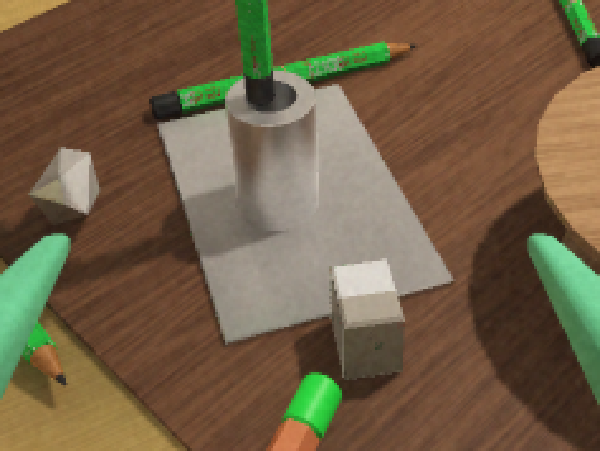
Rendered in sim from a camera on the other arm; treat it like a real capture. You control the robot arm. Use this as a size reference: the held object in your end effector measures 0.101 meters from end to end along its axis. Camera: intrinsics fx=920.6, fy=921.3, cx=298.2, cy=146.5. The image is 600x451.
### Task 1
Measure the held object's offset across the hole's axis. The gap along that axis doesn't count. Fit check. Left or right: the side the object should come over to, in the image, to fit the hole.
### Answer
Right
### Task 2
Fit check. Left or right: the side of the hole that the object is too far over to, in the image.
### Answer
Left
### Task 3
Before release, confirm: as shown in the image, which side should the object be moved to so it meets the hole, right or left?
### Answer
Right
